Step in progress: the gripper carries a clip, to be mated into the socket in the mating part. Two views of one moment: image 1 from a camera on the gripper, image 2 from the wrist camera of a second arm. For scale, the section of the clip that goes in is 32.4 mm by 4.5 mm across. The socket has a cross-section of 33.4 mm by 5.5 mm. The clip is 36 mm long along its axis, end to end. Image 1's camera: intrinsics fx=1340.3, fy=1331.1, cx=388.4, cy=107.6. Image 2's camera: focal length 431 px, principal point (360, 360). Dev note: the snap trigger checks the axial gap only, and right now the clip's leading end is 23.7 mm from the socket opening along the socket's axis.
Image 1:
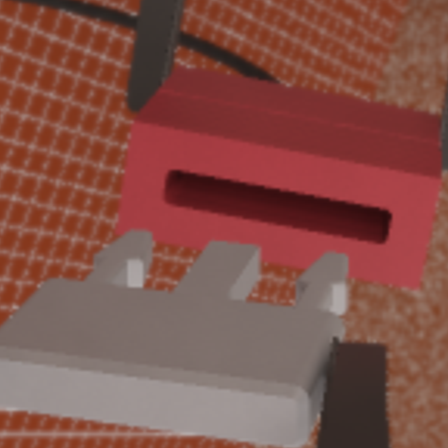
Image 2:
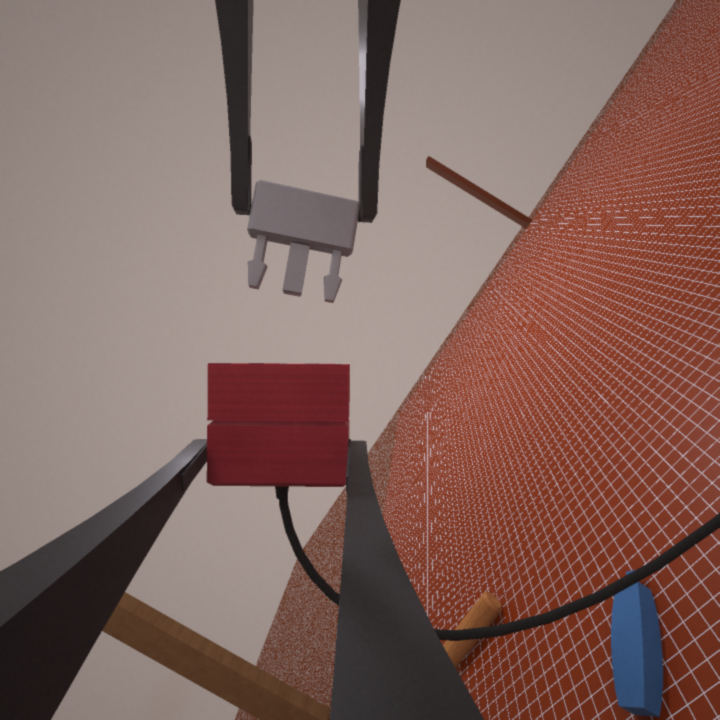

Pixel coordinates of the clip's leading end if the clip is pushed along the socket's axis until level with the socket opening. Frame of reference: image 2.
(291, 363)
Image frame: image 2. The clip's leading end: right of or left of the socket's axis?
right
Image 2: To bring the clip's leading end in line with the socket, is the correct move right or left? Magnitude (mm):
3 mm left
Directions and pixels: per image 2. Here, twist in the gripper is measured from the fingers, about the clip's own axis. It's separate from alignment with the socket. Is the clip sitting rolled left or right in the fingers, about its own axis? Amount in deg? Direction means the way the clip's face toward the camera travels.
0.8° left
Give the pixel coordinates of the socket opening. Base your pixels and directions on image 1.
(277, 206)
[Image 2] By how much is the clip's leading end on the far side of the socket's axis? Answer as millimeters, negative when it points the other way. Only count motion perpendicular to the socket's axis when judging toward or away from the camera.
-1
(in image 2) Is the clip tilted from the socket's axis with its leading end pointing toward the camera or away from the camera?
toward
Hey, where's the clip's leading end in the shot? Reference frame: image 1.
(236, 257)
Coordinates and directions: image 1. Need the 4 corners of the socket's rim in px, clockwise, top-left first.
(167, 167), (393, 210), (386, 245), (161, 203)
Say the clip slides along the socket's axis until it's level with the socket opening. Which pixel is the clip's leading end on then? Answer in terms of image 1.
(258, 200)
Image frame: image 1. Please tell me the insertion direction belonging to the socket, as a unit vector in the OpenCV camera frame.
[0.02, -0.24, 0.97]
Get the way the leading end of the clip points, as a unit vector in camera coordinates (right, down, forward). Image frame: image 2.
[-0.15, 0.98, -0.10]
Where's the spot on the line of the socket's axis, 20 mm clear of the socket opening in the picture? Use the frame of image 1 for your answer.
(261, 254)
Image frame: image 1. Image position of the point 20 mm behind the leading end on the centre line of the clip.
(186, 328)
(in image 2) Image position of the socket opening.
(283, 363)
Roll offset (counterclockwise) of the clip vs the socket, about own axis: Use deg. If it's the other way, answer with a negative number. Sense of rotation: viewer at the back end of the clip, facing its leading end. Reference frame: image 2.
8.0
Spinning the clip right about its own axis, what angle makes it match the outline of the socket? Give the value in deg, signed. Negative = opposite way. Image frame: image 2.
-8.0
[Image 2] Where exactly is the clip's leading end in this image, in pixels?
(291, 294)
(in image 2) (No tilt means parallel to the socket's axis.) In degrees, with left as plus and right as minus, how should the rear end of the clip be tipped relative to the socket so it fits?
+9.0°
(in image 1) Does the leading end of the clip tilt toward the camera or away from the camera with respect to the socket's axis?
toward
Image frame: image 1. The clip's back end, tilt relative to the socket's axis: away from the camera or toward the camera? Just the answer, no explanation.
away
